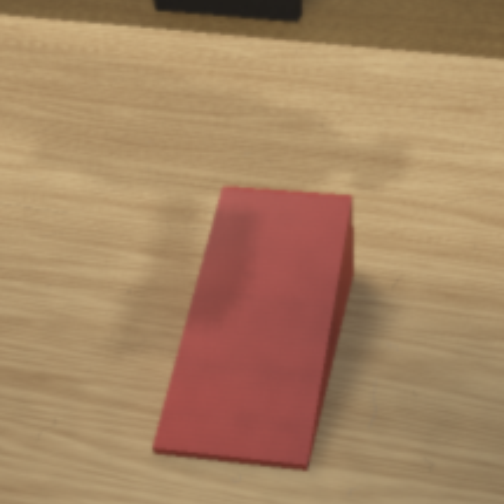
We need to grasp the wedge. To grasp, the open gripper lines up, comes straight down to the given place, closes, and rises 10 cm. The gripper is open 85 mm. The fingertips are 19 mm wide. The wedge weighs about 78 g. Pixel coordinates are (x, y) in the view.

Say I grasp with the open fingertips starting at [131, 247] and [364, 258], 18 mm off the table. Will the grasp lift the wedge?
Yes.
